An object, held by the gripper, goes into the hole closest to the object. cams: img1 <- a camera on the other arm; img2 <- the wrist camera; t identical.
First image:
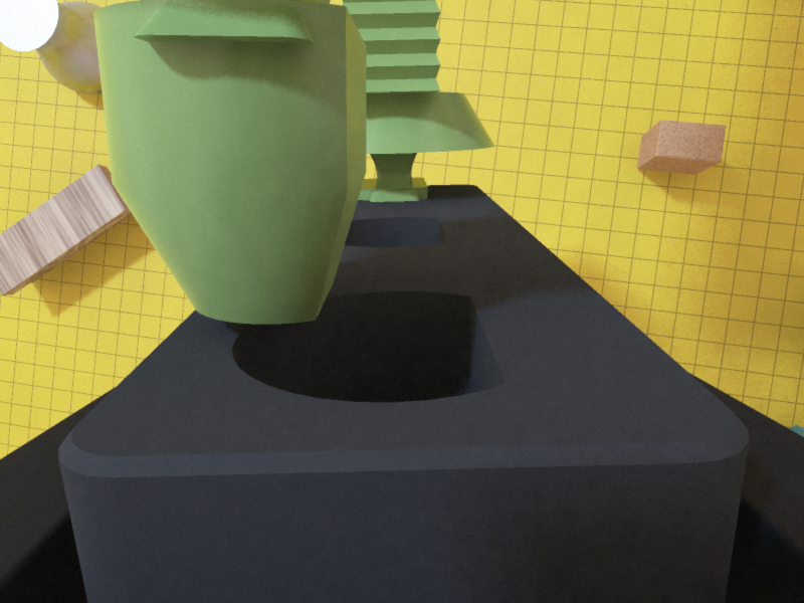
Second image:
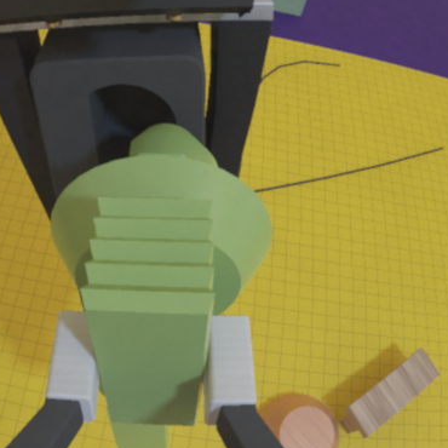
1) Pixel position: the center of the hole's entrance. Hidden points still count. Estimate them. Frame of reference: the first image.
(392, 333)
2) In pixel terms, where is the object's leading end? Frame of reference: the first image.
(278, 299)
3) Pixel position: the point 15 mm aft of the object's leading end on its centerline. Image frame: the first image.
(273, 160)
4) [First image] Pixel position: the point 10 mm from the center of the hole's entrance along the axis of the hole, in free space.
(390, 238)
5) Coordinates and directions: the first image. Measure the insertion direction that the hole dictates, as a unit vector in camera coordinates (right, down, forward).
[0.02, 0.96, 0.29]
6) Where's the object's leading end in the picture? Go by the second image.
(166, 147)
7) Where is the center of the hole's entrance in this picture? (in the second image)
(124, 129)
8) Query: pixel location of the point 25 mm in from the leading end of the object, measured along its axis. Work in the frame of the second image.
(162, 205)
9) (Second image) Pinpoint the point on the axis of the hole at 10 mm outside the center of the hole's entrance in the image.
(122, 149)
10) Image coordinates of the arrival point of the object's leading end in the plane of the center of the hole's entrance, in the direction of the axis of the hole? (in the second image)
(166, 142)
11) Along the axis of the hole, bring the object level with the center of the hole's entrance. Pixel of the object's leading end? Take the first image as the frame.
(280, 320)
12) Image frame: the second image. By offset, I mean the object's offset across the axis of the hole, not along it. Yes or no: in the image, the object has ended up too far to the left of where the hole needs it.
No
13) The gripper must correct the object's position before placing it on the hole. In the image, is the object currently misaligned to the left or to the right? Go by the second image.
To the right
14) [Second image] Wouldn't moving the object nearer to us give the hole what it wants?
Yes
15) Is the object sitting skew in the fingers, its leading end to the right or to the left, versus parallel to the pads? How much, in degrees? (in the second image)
2° right
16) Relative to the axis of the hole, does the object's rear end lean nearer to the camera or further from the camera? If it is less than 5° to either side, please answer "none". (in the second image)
none
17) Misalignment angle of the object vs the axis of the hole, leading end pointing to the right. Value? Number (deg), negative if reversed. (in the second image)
2
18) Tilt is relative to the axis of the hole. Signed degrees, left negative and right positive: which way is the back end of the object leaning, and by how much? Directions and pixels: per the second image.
-2°
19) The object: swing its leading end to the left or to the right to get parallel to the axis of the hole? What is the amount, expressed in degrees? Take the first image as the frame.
2° right
